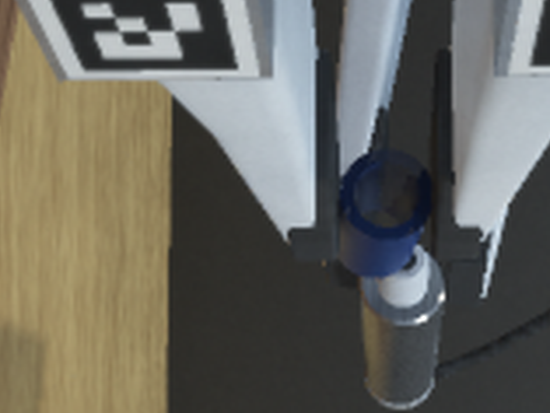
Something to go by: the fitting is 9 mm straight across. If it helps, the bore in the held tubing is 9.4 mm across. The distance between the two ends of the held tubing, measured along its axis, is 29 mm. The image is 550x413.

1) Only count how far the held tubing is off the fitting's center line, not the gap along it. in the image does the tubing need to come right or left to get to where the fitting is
right

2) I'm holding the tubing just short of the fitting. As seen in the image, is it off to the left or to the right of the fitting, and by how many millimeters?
To the left, 5 mm

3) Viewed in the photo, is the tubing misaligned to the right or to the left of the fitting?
Left

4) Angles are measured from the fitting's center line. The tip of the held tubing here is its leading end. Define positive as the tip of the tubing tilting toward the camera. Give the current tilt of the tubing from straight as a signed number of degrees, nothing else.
-8

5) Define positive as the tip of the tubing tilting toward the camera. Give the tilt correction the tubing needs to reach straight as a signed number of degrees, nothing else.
8

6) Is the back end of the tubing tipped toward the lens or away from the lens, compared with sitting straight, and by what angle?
Toward the lens, 8°

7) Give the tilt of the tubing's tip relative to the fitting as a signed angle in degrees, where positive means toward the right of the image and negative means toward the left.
-4°

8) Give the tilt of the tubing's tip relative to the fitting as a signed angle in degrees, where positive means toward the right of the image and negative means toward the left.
-4°
